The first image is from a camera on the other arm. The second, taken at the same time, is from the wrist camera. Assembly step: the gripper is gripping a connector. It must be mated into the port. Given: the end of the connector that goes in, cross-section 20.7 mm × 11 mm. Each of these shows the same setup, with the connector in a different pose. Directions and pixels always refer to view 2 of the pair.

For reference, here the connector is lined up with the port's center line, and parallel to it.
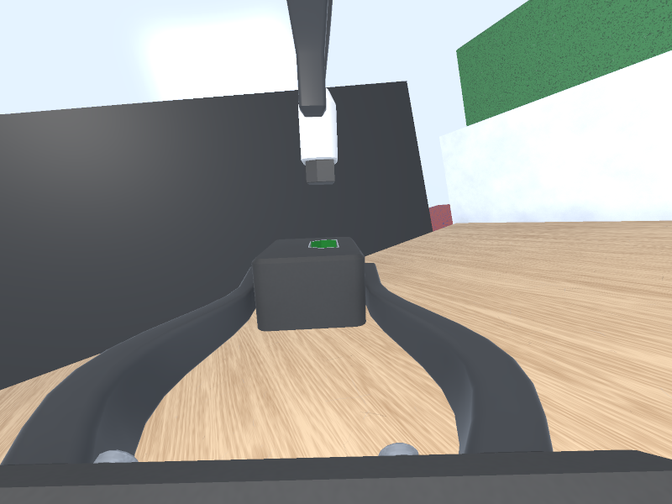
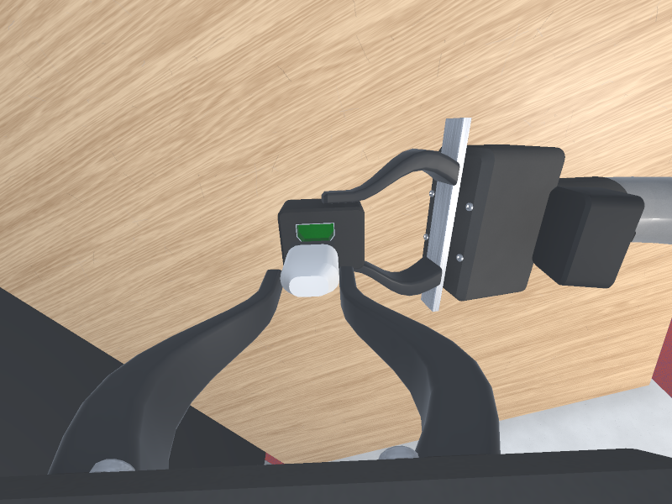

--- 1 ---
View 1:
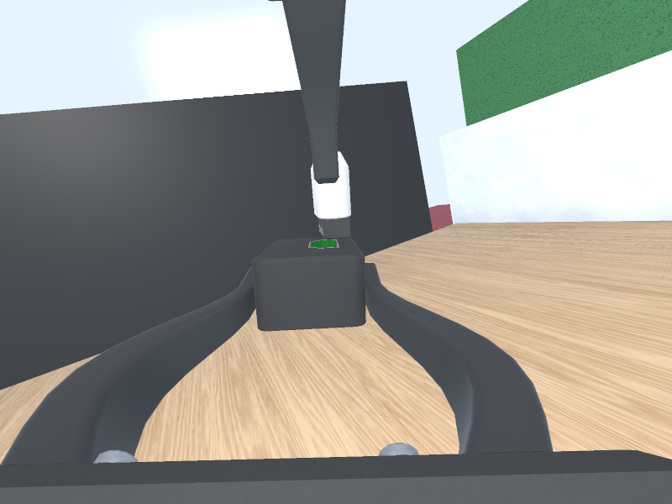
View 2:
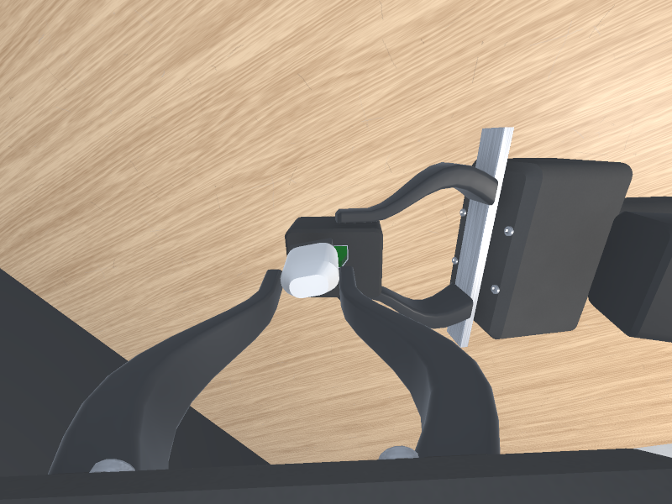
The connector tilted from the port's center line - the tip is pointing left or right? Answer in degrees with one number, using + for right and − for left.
-6
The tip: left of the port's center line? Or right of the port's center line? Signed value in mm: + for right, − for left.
-7.2
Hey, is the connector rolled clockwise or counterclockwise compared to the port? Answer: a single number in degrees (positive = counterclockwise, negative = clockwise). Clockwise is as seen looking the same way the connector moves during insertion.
9
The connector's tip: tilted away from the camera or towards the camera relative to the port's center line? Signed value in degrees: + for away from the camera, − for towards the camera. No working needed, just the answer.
0
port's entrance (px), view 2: (326, 256)
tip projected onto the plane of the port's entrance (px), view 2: (314, 248)
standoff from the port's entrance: 3.6 mm
